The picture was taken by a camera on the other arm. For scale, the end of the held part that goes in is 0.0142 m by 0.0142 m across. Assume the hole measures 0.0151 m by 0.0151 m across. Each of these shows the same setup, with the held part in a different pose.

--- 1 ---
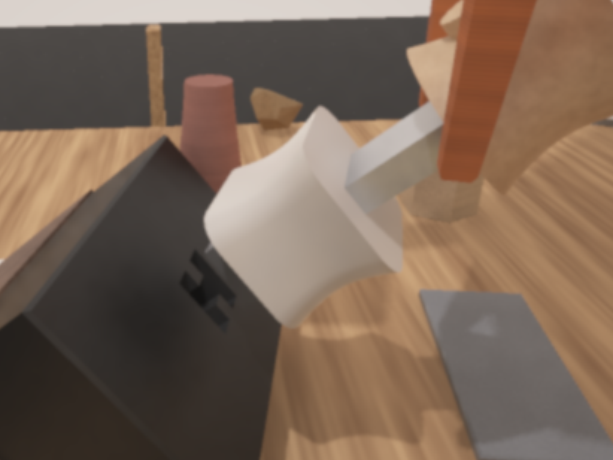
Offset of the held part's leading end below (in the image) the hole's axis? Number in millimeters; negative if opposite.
-2.2

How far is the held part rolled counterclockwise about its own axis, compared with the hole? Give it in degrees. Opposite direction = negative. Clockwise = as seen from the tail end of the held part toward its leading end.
-2.7

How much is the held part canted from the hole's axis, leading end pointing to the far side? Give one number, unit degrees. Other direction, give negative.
3.1

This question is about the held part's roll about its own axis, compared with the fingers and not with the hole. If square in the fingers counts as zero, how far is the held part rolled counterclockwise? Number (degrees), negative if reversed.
0.0

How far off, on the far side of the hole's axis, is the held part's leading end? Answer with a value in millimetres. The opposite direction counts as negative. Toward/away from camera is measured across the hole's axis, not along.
-0.7

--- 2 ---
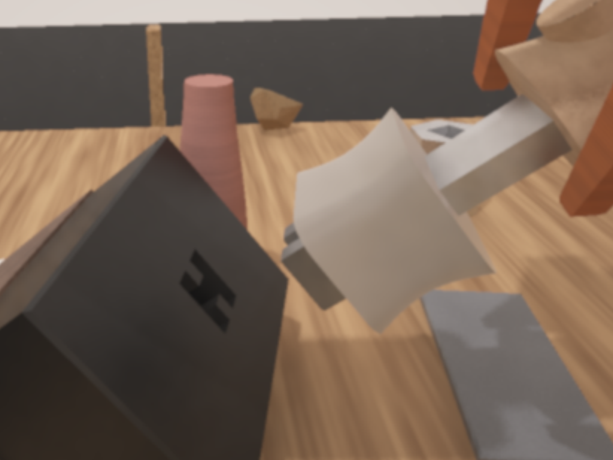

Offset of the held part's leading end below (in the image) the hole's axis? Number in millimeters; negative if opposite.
6.4

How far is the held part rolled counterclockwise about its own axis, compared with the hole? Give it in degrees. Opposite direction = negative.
0.8

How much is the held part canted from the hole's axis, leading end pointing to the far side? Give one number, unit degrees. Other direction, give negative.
-2.2

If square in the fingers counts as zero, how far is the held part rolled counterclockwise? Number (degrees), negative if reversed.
-21.9

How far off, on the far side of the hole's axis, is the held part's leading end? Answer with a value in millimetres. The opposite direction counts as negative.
2.6

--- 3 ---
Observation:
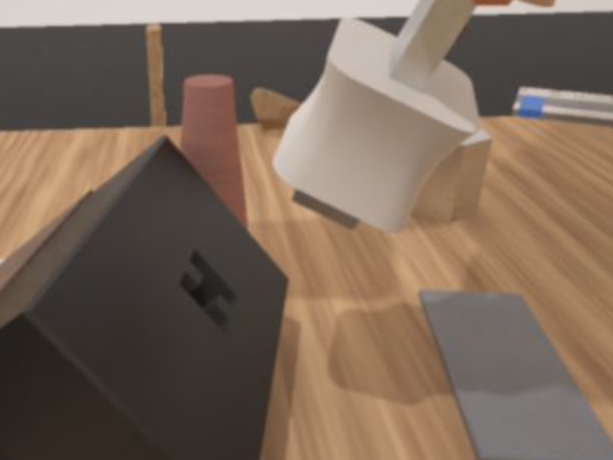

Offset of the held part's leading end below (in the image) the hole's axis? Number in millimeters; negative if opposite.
-3.2

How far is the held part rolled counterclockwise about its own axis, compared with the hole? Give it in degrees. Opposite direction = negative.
0.0

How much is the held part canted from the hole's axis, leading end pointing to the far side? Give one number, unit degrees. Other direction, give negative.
16.8

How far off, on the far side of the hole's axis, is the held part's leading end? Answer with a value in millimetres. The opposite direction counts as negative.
11.1

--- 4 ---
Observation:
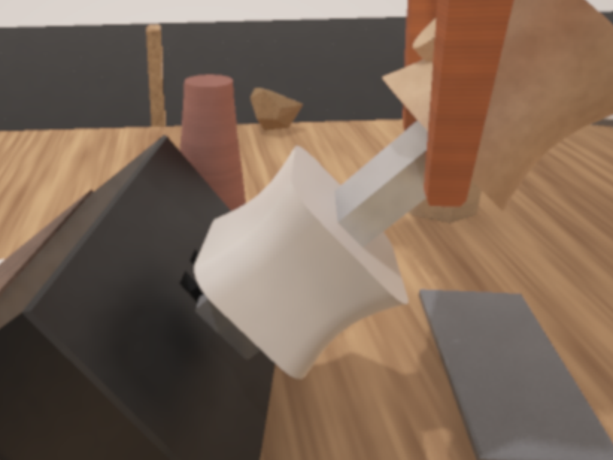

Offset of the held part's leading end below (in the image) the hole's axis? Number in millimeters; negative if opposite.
6.6

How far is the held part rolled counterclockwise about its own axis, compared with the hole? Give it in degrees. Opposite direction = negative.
-2.5

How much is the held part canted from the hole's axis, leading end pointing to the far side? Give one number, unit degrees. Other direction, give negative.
-3.0

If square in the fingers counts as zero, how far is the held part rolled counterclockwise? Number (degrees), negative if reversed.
0.1

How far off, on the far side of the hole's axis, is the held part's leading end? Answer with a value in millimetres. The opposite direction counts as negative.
-10.1

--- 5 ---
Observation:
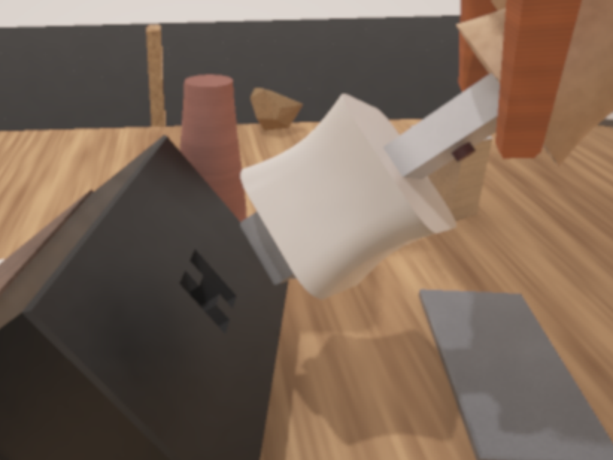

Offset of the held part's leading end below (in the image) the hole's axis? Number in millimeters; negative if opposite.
0.0

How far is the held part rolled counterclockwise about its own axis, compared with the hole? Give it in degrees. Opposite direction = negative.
-29.1

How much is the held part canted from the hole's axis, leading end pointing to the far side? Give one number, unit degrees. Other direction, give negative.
0.6

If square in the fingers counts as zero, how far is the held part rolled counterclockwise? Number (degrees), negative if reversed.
-29.1

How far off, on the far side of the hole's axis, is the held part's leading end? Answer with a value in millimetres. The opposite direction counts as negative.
0.1

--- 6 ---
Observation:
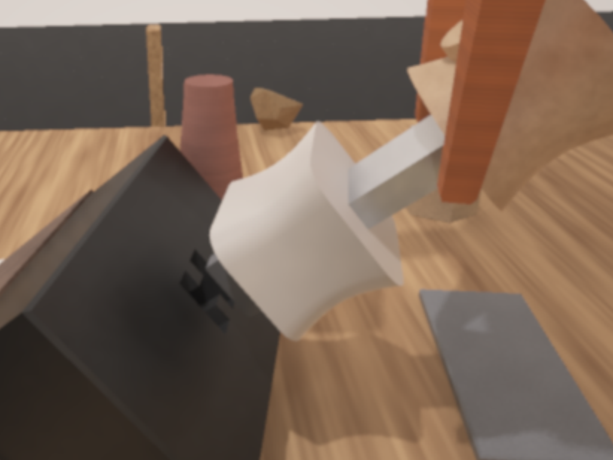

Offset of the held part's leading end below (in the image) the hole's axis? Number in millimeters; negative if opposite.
0.0

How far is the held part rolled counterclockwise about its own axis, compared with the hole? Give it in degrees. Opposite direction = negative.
0.0

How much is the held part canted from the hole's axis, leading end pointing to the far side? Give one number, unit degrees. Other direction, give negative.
0.0

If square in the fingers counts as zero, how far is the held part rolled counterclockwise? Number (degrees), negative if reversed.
0.0

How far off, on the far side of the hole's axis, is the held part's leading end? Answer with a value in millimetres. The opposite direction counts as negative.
0.0

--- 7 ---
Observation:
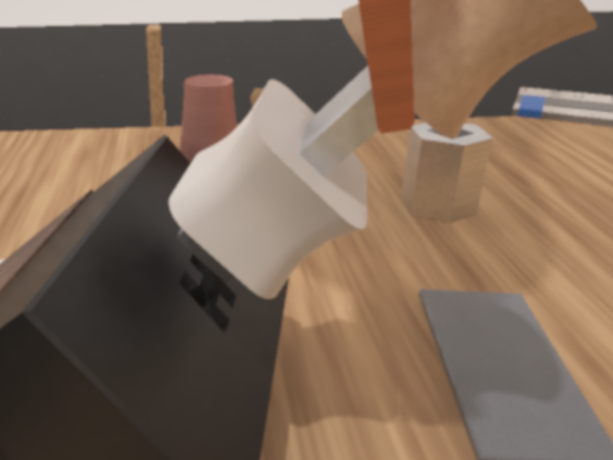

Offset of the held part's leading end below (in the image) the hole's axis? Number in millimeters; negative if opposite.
-8.5

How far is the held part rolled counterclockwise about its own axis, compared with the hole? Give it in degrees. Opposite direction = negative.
0.0

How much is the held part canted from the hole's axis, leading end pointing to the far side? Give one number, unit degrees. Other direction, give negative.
4.2

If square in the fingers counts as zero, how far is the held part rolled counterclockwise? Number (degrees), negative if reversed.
-0.1

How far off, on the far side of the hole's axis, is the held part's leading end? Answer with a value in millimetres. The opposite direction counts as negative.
0.0
